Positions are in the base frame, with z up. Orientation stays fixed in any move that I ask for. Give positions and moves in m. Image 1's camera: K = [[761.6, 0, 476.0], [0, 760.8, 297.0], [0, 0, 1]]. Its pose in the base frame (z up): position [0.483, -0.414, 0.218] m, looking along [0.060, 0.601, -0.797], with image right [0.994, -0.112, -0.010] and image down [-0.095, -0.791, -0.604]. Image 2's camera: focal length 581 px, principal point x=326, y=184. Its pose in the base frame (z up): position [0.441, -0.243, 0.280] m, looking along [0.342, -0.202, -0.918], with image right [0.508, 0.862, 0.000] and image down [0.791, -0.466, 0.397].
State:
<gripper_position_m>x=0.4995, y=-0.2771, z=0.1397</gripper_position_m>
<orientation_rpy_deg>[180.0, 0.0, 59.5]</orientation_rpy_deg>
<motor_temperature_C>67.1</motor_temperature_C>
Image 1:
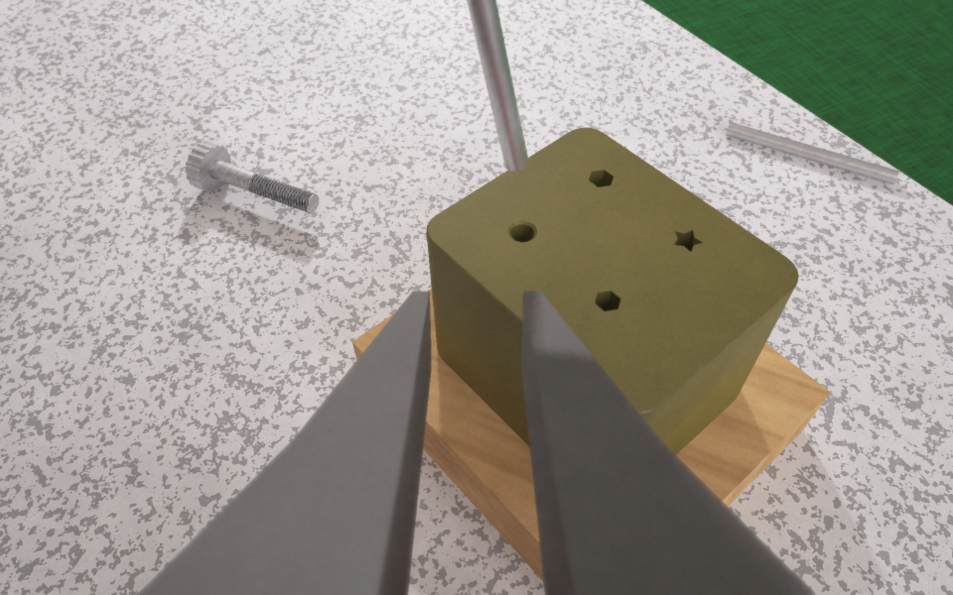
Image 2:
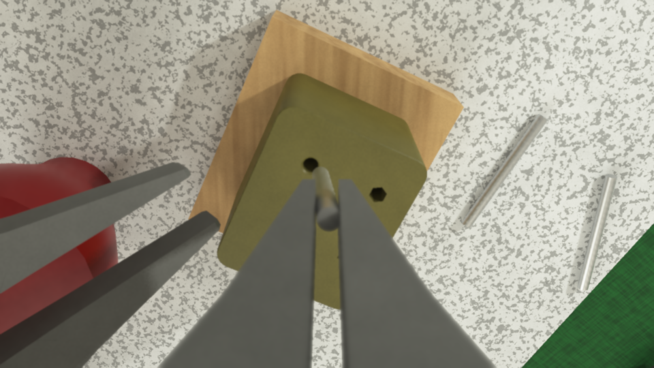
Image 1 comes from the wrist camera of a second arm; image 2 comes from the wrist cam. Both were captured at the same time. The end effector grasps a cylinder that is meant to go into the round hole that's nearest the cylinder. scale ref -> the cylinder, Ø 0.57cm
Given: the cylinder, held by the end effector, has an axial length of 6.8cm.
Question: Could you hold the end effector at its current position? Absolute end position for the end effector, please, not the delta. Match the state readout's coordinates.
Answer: x=0.4995, y=-0.2771, z=0.1397

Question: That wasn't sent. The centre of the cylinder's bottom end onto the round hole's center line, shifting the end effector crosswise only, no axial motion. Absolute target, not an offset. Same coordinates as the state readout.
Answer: x=0.5007, y=-0.2823, z=0.1397
